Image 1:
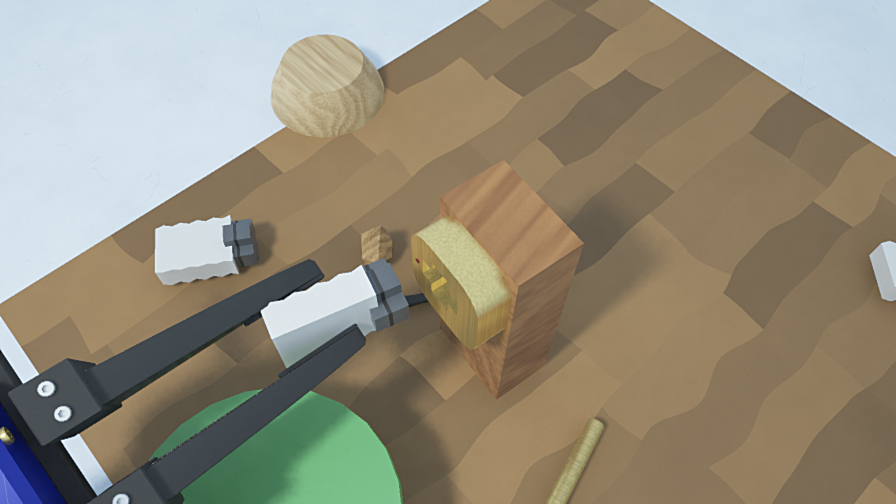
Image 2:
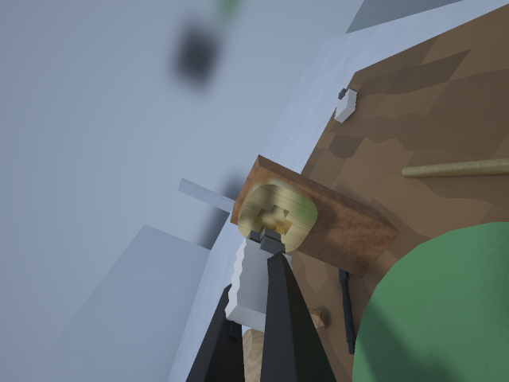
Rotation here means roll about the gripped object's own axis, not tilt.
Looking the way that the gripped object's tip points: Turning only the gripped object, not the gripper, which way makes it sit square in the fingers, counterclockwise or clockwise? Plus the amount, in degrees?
clockwise, 25.9°
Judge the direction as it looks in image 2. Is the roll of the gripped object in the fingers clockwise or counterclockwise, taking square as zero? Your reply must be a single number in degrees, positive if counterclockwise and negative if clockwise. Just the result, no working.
+25.9
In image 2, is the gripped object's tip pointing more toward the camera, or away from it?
away
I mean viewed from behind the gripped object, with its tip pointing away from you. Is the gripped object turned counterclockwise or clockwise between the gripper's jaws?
counterclockwise
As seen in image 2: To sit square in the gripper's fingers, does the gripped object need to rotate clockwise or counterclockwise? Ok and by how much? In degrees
clockwise, 25.9°
